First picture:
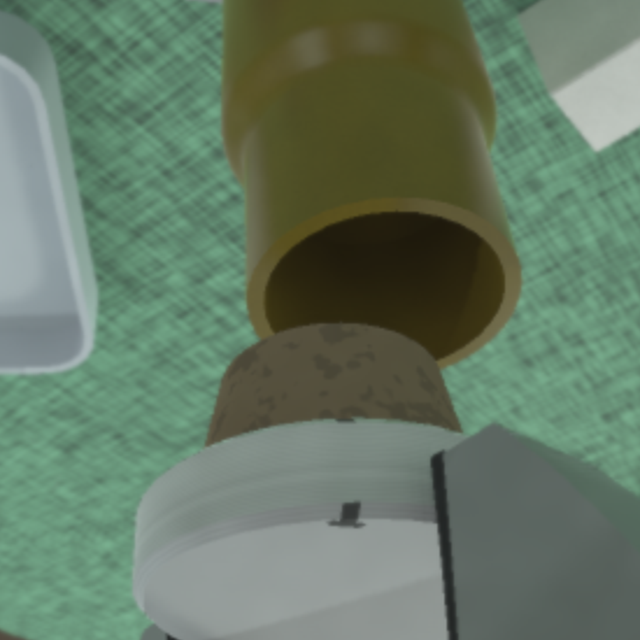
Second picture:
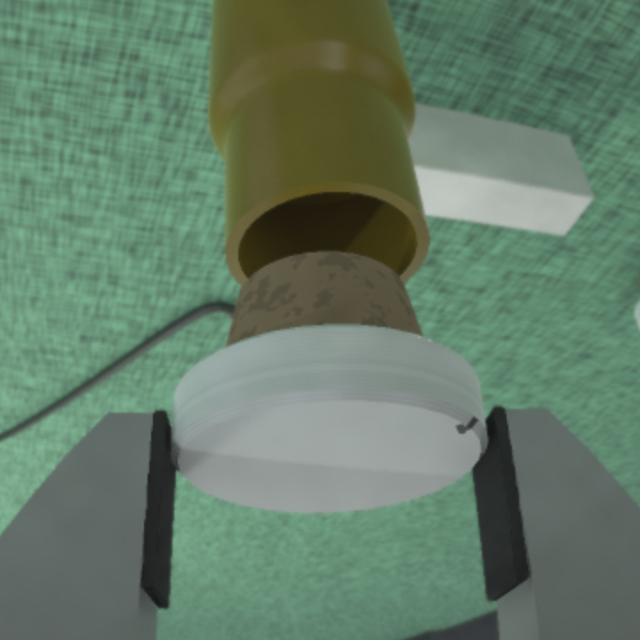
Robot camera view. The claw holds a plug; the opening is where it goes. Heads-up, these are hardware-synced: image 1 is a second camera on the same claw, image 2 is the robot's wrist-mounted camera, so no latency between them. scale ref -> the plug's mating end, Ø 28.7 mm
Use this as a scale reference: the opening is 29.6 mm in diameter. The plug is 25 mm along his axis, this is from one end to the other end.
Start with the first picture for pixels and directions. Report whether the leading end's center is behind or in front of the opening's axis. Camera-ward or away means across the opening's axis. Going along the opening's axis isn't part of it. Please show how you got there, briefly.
The first picture: leading end at (331, 391), opening at (385, 299)
The second picture: leading end at (322, 303), opening at (328, 253)
Let g be the gap along the axis, d the offset away from the first picture's camera, and s the offset to the right in the first picture
s ≈ -7.4 mm
In the first picture it looks 9.1 mm out along the axis: 0.76 g + 0.65 d + 0.03 s = 9.1
In the second picture it looks -1.6 mm across the axis (right is positive): -0.81 d + 0.58 s = -1.6
Solving: g = 15.1 mm, d = -3.3 mm
Answer: In front
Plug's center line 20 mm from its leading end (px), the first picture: (339, 560)
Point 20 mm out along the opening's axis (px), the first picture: (403, 438)
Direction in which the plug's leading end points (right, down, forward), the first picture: [0.00, -0.81, 0.58]
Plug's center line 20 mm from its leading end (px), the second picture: (328, 432)
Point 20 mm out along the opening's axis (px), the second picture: (339, 359)
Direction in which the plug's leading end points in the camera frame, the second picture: [0.00, -0.81, 0.58]
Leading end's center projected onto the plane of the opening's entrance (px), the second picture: (314, 223)
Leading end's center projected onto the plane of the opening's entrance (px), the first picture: (322, 288)

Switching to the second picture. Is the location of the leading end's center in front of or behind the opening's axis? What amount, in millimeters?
In front, 7.9 mm
